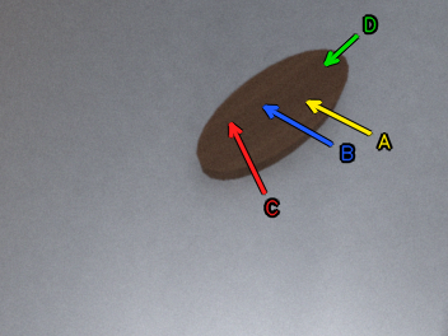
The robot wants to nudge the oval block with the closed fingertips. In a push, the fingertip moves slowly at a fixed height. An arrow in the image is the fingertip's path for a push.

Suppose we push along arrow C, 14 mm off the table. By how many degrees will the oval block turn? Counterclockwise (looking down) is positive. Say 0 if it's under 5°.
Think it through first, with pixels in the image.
The push goes from (264, 192) to (231, 124).
In the image, it goes mostly up.
The center of mass is at (272, 116).
The push's line passes left of the center of mass.
Pushing up, left of the center of mass, turns it clockwise.
Answer: -37
